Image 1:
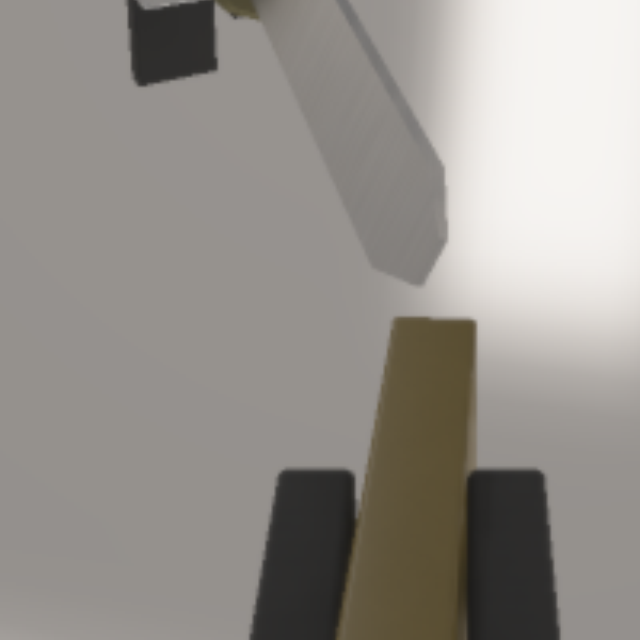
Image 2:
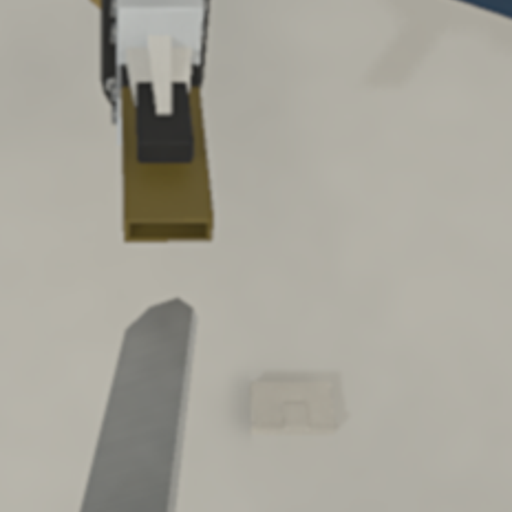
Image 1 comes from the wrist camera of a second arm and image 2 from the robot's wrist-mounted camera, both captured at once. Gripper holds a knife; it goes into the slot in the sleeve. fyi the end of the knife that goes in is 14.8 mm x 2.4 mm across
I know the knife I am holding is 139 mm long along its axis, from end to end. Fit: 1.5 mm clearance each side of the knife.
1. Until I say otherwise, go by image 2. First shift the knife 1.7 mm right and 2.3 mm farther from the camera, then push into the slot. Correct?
Not yet. Tilt the knife's tail end 7 degrees right and 24 degrees farther from the camera, pivoting on its leading end. Roll it 26 degrees clockwise, as seen from its tail end. Then make that move, and guide it straight in.
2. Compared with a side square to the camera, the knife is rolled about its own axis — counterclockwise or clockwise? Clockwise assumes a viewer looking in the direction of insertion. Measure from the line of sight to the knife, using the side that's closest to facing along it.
counterclockwise
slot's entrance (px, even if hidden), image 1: [434, 410]
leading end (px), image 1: [430, 262]
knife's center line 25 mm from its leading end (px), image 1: [365, 134]
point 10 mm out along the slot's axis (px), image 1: [442, 346]
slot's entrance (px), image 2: [168, 230]
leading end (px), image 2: [164, 304]
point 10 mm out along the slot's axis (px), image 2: [170, 265]
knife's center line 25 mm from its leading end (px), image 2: [152, 370]
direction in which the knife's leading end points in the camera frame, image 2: [0.12, -0.41, 0.90]
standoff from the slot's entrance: 22.2 mm
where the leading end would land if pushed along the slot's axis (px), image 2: [160, 224]
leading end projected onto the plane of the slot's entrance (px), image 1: [412, 392]
